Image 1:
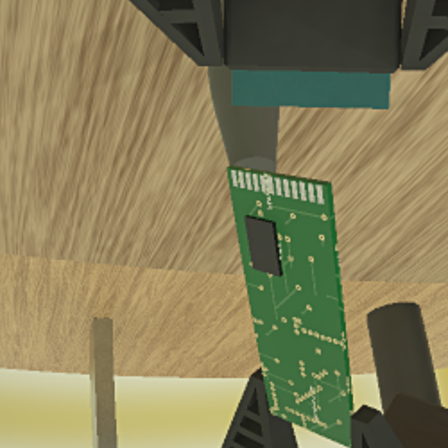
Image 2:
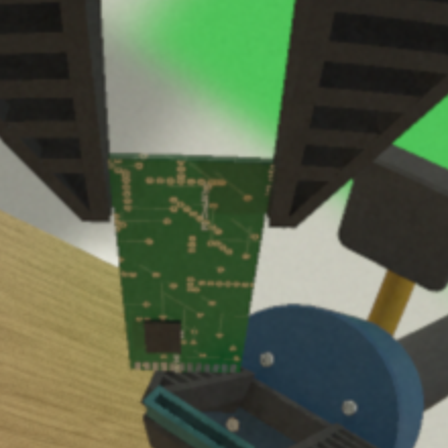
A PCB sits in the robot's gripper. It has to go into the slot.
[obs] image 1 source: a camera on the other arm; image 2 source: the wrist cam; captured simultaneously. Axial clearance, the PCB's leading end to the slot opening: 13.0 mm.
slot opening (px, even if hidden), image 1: (310, 103)
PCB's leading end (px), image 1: (275, 173)
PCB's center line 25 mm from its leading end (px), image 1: (290, 285)
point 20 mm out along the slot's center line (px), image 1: (308, 199)
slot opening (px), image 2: (197, 424)
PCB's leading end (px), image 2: (184, 368)
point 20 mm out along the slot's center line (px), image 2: (191, 380)
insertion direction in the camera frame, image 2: [0.05, 0.60, 0.80]
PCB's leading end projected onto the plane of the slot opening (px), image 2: (189, 397)
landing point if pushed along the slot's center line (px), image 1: (275, 108)

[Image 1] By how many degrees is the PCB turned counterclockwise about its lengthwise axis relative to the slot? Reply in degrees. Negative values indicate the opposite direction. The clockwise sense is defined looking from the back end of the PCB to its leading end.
+37

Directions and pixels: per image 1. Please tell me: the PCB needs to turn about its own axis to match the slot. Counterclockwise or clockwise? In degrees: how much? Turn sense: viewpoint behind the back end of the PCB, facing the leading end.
clockwise, 37 deg

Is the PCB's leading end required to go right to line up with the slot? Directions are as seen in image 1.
yes

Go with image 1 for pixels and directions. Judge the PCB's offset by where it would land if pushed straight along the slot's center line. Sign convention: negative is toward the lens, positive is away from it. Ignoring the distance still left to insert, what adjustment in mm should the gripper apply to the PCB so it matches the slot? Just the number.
4.6

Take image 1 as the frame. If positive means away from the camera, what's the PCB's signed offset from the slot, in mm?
-4.6 mm

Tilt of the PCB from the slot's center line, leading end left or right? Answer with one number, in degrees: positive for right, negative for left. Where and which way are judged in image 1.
-7

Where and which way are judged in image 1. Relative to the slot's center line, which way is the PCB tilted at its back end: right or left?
right

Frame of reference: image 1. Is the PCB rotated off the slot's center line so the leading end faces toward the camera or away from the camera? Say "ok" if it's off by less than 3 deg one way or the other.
ok

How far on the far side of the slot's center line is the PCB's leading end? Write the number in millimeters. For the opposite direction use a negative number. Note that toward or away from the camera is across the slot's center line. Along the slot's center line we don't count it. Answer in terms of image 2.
+8.0

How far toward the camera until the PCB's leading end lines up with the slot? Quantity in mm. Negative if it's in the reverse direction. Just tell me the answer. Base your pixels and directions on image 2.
+8.0
